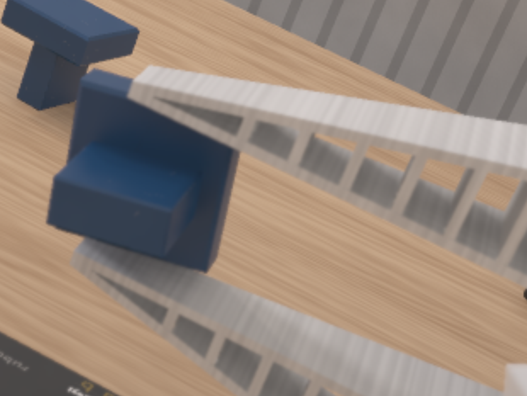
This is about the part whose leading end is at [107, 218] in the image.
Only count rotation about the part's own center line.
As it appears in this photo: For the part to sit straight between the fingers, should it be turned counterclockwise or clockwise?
clockwise
